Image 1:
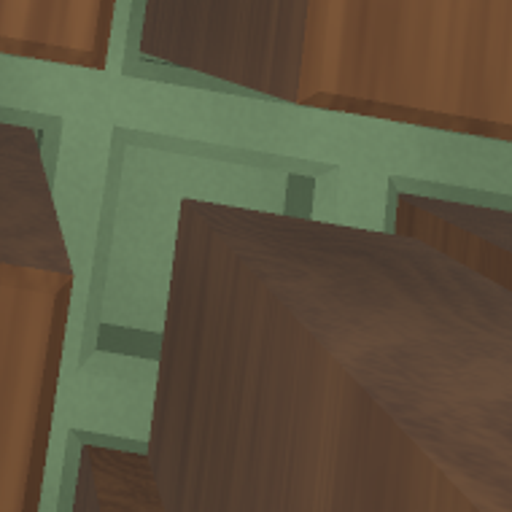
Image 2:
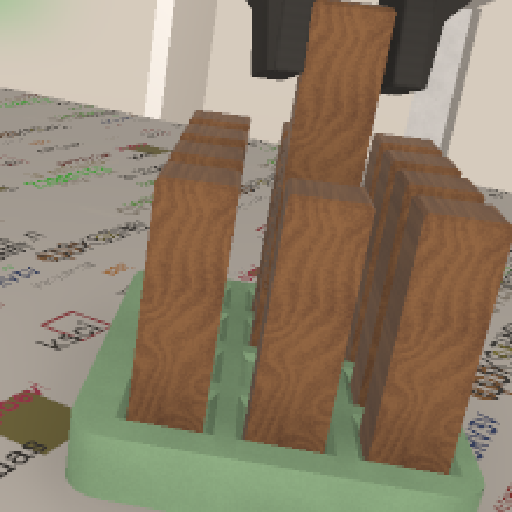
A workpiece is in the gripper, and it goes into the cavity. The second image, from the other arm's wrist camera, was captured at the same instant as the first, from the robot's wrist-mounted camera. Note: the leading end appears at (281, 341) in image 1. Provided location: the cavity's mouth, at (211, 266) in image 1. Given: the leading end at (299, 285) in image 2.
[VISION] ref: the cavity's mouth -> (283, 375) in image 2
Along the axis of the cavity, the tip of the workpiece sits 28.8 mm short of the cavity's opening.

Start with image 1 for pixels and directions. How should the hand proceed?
It's lined up and straight, so push it straight in.
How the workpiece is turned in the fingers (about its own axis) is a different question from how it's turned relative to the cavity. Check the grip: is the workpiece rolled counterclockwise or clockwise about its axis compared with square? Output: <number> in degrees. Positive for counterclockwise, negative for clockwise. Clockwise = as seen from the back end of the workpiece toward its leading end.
-10
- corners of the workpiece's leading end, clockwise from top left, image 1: (189, 208), (400, 245), (378, 479), (158, 440)
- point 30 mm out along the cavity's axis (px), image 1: (280, 352)
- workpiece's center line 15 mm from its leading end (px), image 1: (336, 406)
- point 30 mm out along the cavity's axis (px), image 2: (301, 280)
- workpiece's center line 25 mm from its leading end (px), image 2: (315, 200)
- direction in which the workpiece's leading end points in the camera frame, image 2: [-0.10, 0.93, 0.36]
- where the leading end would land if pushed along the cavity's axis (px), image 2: (282, 375)
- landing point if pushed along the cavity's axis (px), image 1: (214, 261)
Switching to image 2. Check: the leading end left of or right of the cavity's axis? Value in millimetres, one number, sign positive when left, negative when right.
0.3
